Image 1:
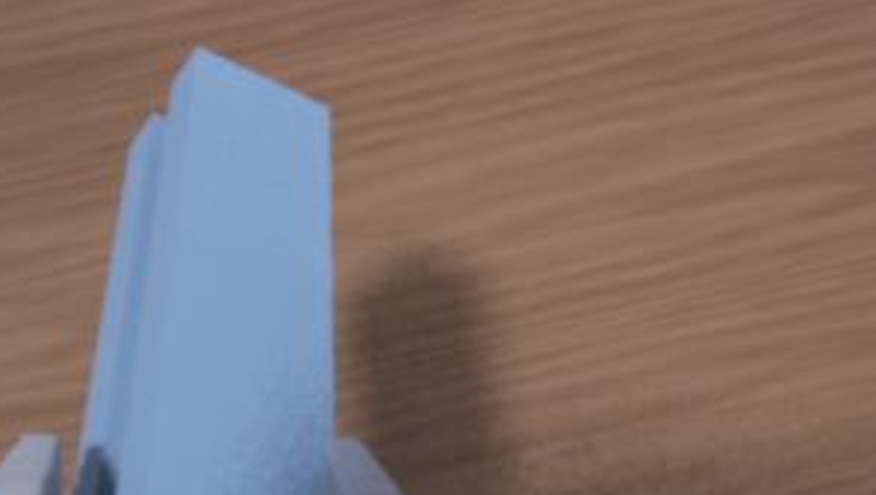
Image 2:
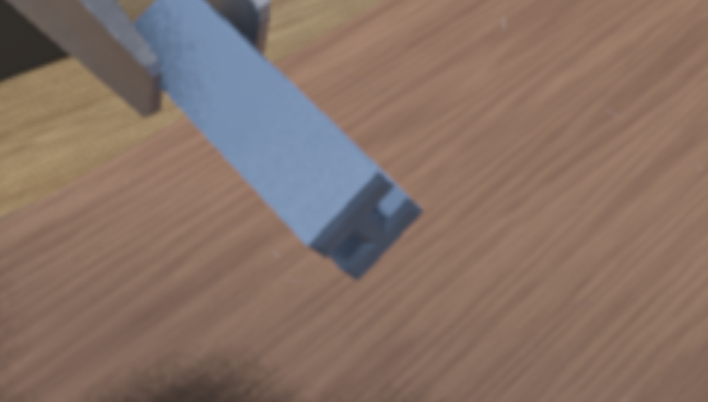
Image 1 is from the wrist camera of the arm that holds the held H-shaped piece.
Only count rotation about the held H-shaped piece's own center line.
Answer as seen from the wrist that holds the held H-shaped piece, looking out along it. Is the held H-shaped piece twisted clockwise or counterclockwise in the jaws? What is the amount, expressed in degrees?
Clockwise, 27°

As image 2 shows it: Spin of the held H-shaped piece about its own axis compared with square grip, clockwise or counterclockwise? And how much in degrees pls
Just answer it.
Counterclockwise, 27°
